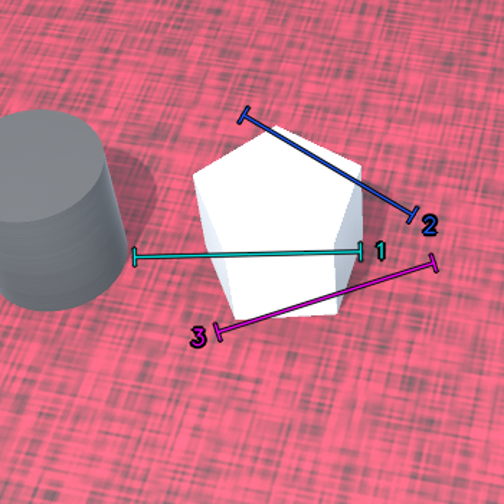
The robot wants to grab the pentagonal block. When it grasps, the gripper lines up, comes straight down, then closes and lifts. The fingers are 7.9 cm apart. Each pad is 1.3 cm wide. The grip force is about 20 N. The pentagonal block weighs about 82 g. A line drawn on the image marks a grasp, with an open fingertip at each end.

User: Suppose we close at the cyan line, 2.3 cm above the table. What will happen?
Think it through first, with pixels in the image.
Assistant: Open fingertips: [134, 257] and [360, 251]
Way in: clear.
The fingers overlap it by 1.7 cm from their tips.
Width at the pads: 4.6 cm
Once gripped, the pads press on it about 20° from head-on.
Weight: about 82 g
Center of mass: [281, 227], 1.4 cm horizontally from the middle of where it's gripped
The pads can hold that.
Answer: It's held firmly, and lifts cleanly.
